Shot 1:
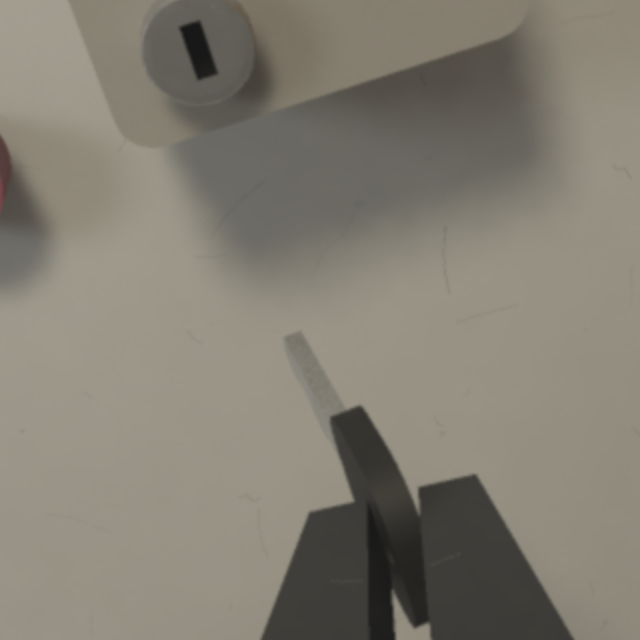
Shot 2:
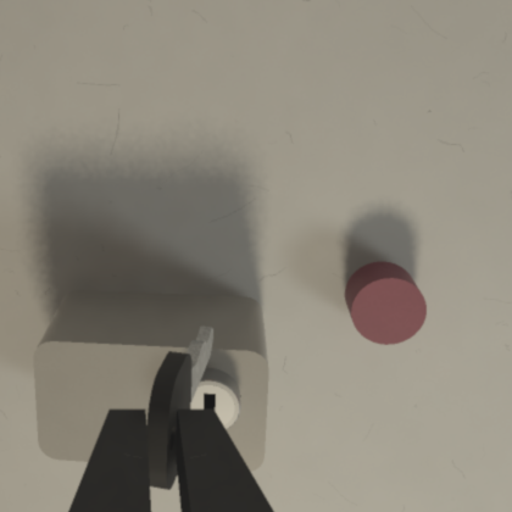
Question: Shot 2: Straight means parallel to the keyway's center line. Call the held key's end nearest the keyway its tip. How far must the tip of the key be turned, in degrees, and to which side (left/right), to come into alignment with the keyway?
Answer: 8 degrees, left
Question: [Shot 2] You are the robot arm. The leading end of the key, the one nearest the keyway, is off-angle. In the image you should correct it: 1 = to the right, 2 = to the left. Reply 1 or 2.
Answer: 2
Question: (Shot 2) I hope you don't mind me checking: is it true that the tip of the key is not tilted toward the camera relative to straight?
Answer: Yes
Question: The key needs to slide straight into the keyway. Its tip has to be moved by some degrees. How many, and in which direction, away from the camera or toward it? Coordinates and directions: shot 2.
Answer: 3 degrees, toward the camera.
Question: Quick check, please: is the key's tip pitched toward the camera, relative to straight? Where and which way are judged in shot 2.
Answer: No
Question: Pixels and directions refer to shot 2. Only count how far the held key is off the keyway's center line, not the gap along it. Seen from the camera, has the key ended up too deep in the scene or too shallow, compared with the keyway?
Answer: Too shallow
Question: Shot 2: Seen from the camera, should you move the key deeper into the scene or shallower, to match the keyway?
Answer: Deeper
